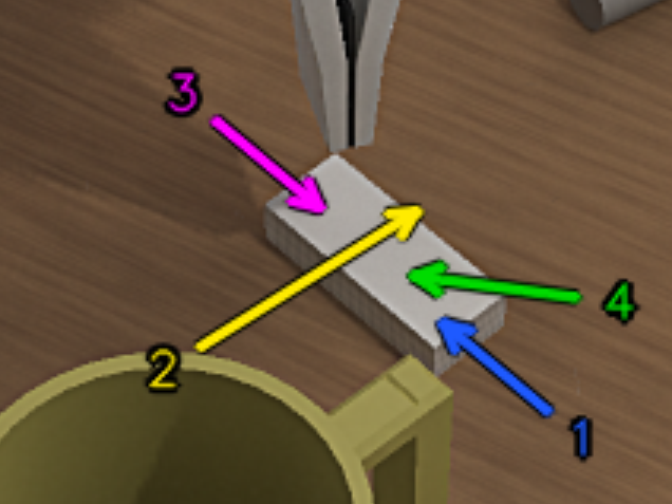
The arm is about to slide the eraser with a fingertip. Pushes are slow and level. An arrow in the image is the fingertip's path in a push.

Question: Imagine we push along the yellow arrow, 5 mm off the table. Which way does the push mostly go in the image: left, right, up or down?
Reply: right

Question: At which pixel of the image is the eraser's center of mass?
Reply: (383, 264)

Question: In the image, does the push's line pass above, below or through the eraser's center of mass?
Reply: Above it

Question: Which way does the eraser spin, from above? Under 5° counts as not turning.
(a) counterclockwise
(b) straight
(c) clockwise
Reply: c
